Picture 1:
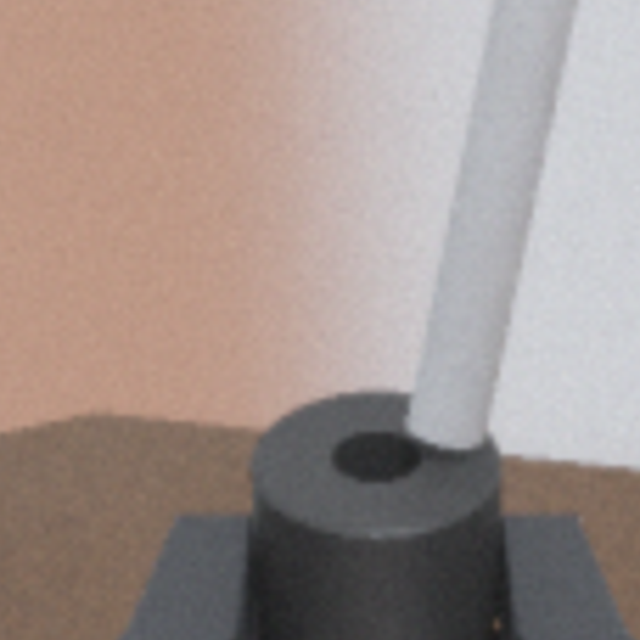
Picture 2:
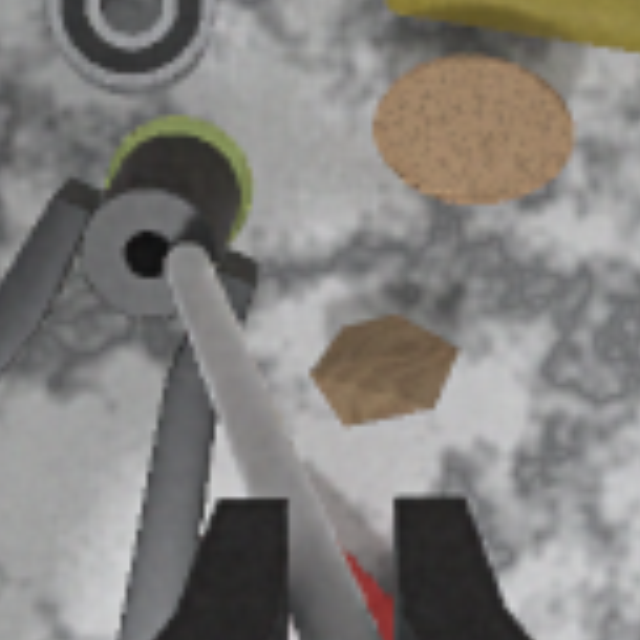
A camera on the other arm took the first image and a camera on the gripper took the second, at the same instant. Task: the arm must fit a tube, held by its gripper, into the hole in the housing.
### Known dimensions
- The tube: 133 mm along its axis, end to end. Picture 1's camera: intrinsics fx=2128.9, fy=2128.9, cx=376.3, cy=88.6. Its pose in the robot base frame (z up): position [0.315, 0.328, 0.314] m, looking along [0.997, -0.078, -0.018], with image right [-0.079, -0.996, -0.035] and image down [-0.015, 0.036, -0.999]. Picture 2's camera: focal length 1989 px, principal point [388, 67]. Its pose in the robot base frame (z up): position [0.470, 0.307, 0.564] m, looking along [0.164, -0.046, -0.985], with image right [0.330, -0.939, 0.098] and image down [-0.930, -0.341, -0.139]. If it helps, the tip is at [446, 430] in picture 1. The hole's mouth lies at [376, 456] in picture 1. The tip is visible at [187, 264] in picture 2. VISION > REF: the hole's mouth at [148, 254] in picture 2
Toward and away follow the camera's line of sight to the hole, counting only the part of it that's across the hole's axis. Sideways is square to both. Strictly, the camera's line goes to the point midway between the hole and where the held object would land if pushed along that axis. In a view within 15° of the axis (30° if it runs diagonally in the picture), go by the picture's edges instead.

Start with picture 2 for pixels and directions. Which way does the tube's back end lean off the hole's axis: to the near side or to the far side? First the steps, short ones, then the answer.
Tip at [187, 264]
50 mm back along its center line: [231, 374]
If it were straight, that would be at [125, 414]
The difference has a component of 72.0 px to the near side
At about 8.03 px/mm, that's 72.0 / 8.03 = 9.0 mm
Its back end leans asin(9.0 / 50) = 10° that way, so its tip points to the far side
=> near side
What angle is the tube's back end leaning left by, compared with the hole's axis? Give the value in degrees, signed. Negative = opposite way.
-11
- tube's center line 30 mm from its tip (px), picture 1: [522, 64]
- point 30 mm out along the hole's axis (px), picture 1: [376, 108]
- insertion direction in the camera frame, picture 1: [0.00, 0.91, 0.42]
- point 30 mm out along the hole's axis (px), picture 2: [110, 335]
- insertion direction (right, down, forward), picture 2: [0.04, -0.25, 0.97]
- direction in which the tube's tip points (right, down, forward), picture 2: [-0.20, -0.16, 0.97]
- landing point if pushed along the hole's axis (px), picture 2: [188, 261]
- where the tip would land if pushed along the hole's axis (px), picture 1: [445, 445]
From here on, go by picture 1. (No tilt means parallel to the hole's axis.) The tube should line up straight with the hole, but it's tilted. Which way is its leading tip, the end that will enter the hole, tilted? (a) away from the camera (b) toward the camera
b
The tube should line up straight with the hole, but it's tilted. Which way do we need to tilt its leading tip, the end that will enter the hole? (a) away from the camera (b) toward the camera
a
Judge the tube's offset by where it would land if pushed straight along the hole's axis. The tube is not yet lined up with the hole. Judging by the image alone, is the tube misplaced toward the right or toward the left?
Toward the right
